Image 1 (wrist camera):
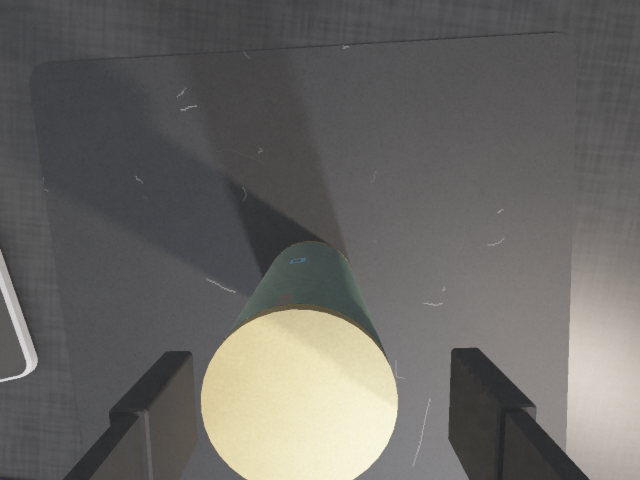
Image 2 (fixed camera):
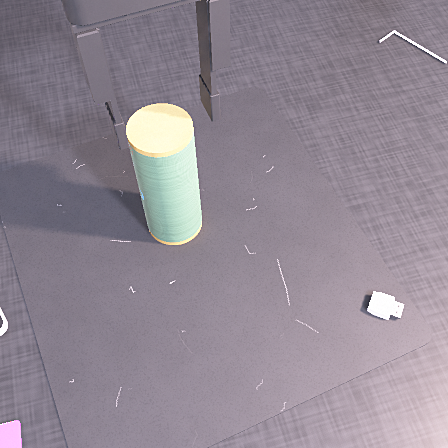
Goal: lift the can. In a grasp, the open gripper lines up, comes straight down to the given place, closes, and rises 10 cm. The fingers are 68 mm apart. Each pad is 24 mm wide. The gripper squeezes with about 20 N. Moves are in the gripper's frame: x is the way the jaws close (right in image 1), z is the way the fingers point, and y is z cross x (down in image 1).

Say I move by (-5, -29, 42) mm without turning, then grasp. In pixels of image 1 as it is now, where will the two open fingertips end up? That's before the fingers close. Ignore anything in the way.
(214, 260) and (399, 258)

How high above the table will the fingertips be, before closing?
92 mm

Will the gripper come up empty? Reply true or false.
true

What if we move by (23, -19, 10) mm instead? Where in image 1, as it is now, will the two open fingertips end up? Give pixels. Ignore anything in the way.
(283, 315) and (519, 312)

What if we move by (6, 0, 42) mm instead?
(248, 338) and (429, 335)

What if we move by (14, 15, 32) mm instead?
(266, 387) and (456, 385)
